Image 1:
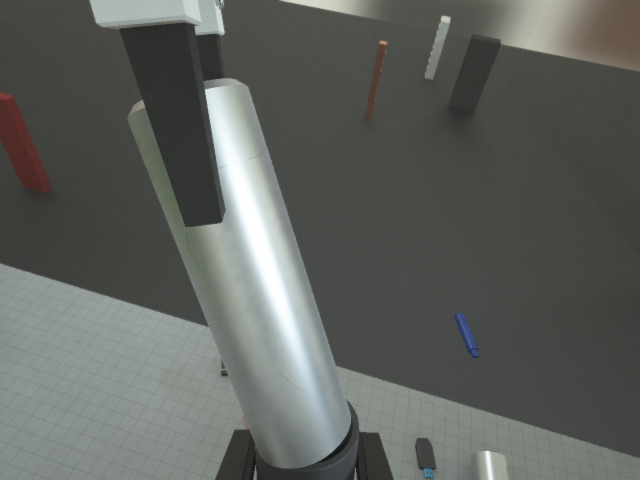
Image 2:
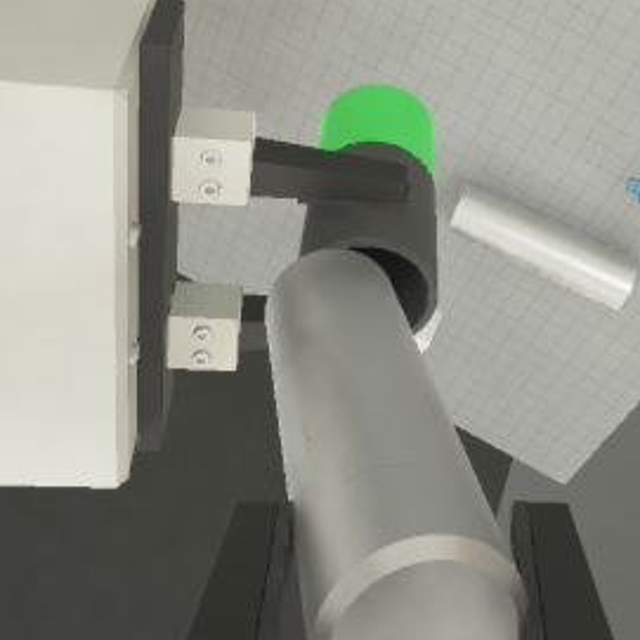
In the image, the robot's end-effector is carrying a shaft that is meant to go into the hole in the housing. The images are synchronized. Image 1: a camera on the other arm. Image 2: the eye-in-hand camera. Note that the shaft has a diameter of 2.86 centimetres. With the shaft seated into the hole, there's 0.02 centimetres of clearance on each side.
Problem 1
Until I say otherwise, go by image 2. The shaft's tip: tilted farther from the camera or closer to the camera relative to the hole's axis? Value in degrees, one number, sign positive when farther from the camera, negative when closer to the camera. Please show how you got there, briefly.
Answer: If it were straight, the shaft would be seen about 43° from end-on
It's seen about 26° from end-on
Its tail end leans 43 - 26 = 17° closer to the camera, so its tip points farther from the camera
Final answer: 17
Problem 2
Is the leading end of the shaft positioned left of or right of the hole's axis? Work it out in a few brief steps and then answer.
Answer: Tip at (329, 305), hole at (365, 296)
Gap along the axis ≈ 4.5 mm
Pushed straight in, it lands at (331, 291)
Its miss has a component of 34.8 px left
Scale that way ≈ 4.41 px/mm
Offset = 34.8 / 4.41 = 7.9 mm
Final answer: left
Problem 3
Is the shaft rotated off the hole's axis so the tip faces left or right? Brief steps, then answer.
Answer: Tip at (329, 305)
50 mm back along its center line: (365, 431)
If it were straight, that would be at (307, 502)
The difference has a component of 51.3 px right
At about 5.73 px/mm, that's 51.3 / 5.73 = 9.0 mm
Its tail end leans asin(9.0 / 50) = 10° that way, so its tip points left
Final answer: left
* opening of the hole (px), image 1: (307, 421)
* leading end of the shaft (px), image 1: (305, 433)
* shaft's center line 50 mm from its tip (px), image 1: (251, 279)
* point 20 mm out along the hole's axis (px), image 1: (308, 373)
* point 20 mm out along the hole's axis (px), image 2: (361, 362)
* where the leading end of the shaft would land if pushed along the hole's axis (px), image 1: (305, 443)
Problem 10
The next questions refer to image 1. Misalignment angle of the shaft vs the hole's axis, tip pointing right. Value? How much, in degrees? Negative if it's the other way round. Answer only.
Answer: 18
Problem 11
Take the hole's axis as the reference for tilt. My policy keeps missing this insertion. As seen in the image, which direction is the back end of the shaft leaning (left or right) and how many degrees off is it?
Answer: Left, 18 degrees
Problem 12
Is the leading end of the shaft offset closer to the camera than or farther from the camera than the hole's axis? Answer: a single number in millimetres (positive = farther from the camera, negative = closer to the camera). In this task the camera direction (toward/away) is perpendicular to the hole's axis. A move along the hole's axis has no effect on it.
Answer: -7.9
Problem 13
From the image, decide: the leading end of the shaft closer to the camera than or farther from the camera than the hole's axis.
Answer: closer
